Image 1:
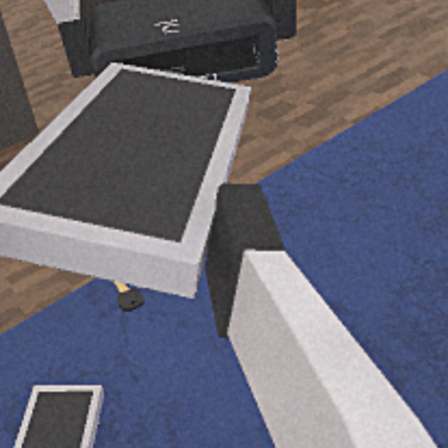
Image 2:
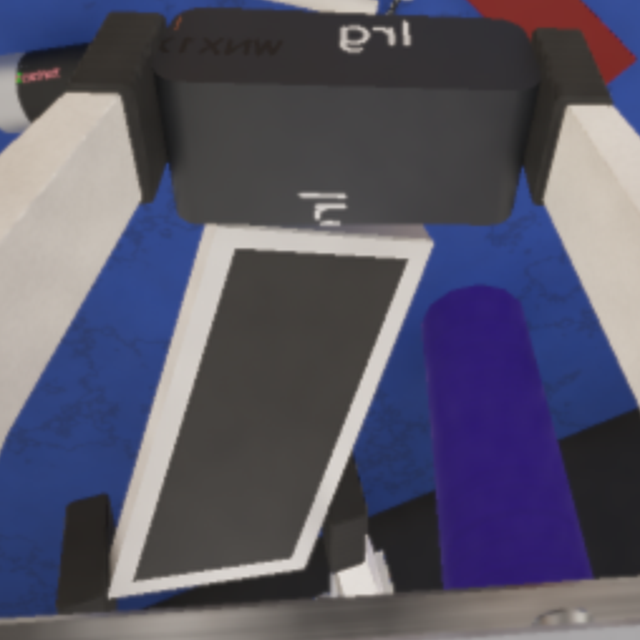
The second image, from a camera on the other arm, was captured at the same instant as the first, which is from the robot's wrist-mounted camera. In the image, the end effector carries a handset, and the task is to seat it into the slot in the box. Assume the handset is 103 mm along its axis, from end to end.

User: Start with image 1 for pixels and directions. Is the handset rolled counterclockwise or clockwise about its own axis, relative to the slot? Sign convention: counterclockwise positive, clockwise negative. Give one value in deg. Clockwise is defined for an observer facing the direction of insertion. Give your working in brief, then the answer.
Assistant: Across its leading end, its midline runs from (113, 75) to (247, 99)
Matched to the slot, that would run from (114, 91) to (248, 82)
So it's rolled about 14° clockwise
Answer: -14

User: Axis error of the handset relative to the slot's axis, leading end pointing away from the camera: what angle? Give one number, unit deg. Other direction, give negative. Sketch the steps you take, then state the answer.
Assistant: Leading end at (179, 87)
50 mm back along its center line: (143, 146)
If it were straight, that would be at (200, 182)
The difference has a component of 40.3 px toward the camera
At about 2.91 px/mm, that's 40.3 / 2.91 = 13.8 mm
Its tail end leans asin(13.8 / 50) = 16° that way, so its leading end points away from the camera
Answer: 16

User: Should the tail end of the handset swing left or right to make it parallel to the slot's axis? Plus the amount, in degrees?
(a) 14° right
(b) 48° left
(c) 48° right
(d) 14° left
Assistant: a

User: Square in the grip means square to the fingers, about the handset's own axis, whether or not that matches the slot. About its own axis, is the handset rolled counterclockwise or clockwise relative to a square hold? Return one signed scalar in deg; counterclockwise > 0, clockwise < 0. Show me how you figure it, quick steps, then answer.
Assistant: Across its leading end, its midline runs from (113, 75) to (247, 99)
Square in the fingers, that would run from (113, 77) to (247, 97)
So it's rolled about 2° clockwise
Answer: -2
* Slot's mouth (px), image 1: (187, 64)
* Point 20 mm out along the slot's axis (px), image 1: (195, 95)
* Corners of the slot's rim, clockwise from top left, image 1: (113, 62), (257, 36), (259, 66), (120, 92)
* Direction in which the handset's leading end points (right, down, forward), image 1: [0.20, -0.50, 0.84]
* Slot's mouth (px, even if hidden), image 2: (350, 185)
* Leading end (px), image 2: (329, 220)
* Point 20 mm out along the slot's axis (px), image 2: (348, 252)
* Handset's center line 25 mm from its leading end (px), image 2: (296, 315)
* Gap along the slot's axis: 11.5 mm
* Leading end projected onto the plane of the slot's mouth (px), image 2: (329, 181)
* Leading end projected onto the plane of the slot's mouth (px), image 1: (175, 69)

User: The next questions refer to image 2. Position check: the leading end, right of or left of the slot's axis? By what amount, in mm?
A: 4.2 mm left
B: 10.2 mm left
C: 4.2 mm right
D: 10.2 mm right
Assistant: A
